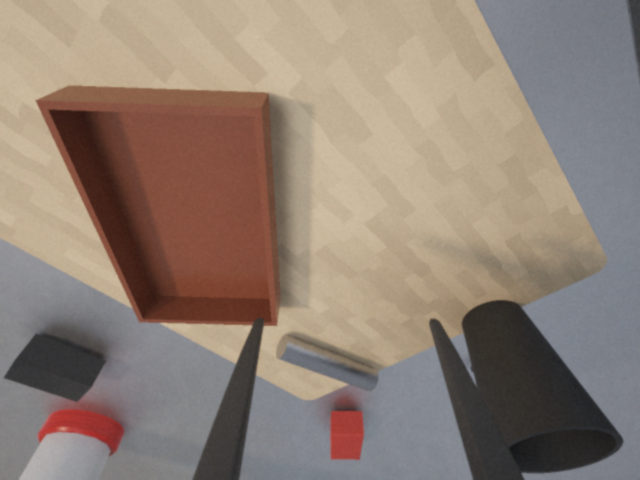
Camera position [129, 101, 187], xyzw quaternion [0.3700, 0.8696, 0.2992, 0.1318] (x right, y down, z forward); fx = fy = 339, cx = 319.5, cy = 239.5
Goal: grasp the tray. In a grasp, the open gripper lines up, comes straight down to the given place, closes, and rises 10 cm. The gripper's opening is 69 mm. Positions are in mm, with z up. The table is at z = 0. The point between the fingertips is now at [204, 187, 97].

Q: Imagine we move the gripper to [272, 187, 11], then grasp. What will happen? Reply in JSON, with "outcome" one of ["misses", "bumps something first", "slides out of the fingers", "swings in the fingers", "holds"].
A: {"outcome": "holds"}

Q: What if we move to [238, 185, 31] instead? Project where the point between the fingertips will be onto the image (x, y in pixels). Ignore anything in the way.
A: [298, 258]

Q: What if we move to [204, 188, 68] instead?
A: [344, 273]
